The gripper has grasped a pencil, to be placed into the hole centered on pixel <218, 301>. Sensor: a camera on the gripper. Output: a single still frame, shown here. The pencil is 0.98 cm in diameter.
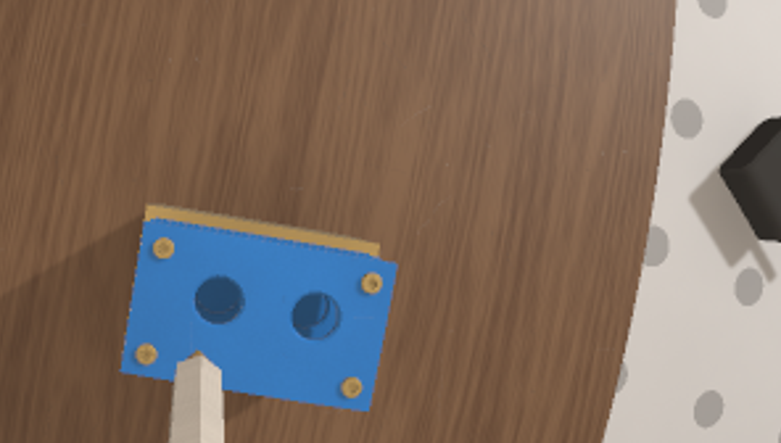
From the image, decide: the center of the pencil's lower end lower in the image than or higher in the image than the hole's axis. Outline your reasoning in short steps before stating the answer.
Leading end at (197, 352), hole at (218, 301)
Gap along the axis ≈ 23.1 mm
Pushed straight in, it lands at (199, 334)
Its miss has a component of 32.6 px toward the bottom of the picture
Scale that way ≈ 4.23 px/mm
Offset = 32.6 / 4.23 = 7.7 mm
So: Lower

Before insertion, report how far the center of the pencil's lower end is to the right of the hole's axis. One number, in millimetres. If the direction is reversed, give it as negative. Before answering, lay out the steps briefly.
Leading end at (197, 352), hole at (218, 301)
Gap along the axis ≈ 23.1 mm
Pushed straight in, it lands at (199, 334)
Its miss has a component of 18.6 px left
Scale that way ≈ 4.28 px/mm
Offset = 18.6 / 4.28 = 4.3 mm
So: -4.3

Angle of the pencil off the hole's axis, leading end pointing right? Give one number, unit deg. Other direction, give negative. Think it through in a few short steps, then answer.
Leading end at (197, 352)
30 mm back along its center line: (196, 416)
If it were straight, that would be at (194, 384)
The difference has a component of 1.9 px right
At about 5.83 px/mm, that's 1.9 / 5.83 = 0.3 mm
Its rear end leans asin(0.3 / 30) = 1° that way, so its leading end points left
So: -1

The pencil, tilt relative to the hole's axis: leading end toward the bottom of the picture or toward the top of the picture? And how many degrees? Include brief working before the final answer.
Leading end at (197, 352)
30 mm back along its center line: (196, 416)
If it were straight, that would be at (194, 384)
The difference has a component of 32.6 px toward the bottom of the picture
At about 5.63 px/mm, that's 32.6 / 5.63 = 5.8 mm
Its rear end leans asin(5.8 / 30) = 11° that way, so its leading end points toward the top of the picture
So: Up, 11°

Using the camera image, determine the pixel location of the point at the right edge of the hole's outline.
(242, 301)

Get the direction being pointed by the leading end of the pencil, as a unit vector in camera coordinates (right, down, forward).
[0.02, -0.26, 0.97]

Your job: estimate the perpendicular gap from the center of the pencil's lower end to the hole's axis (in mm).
8.9 mm
